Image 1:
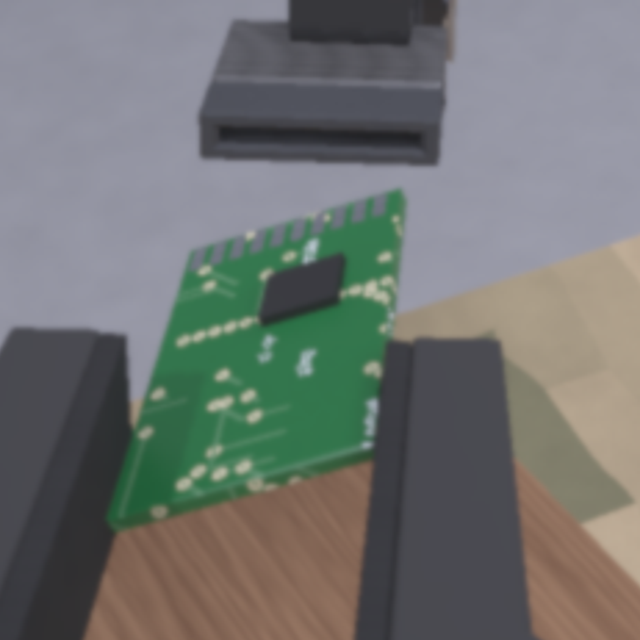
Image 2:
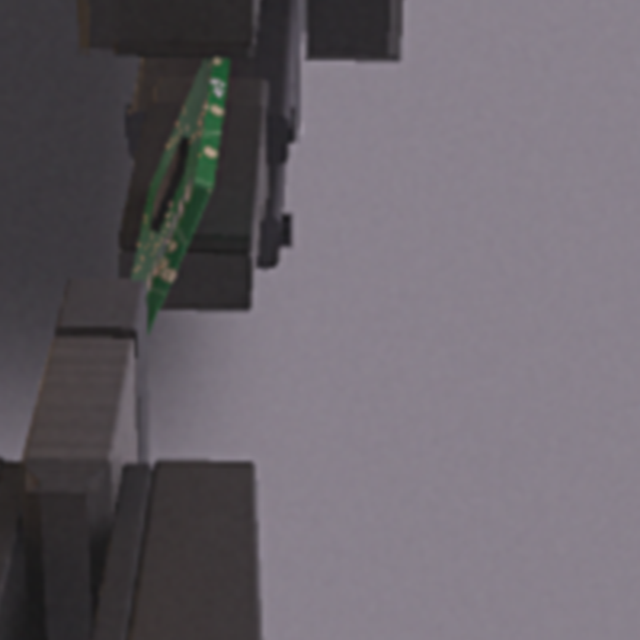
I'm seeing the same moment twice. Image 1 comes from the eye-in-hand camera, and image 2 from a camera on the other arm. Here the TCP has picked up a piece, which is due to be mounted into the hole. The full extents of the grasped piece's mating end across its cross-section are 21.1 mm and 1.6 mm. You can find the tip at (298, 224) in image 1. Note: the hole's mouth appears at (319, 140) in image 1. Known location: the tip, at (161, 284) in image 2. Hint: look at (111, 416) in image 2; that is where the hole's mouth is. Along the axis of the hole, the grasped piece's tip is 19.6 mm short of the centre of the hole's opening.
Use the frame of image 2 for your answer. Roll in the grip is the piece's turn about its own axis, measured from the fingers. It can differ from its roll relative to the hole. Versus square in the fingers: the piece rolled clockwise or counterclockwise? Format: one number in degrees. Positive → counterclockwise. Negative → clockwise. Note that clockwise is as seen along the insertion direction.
21
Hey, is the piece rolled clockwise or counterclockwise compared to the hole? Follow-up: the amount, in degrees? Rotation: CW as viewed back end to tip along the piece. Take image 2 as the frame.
Counterclockwise, 21 degrees
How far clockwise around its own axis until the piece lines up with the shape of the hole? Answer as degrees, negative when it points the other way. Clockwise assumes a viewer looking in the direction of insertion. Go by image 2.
21
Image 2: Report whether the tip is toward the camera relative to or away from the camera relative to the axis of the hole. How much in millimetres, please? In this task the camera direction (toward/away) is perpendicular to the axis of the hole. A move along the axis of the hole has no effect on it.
Toward, 0.5 mm
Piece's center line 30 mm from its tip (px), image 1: (252, 439)
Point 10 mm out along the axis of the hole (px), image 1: (309, 190)
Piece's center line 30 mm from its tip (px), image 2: (187, 131)
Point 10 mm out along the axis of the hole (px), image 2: (125, 345)
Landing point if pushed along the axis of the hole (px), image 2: (138, 416)
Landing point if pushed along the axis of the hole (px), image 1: (320, 122)
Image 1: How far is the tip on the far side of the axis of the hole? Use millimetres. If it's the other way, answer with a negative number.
-2.1
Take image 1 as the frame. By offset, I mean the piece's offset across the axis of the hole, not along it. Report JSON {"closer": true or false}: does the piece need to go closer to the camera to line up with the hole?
{"closer": false}
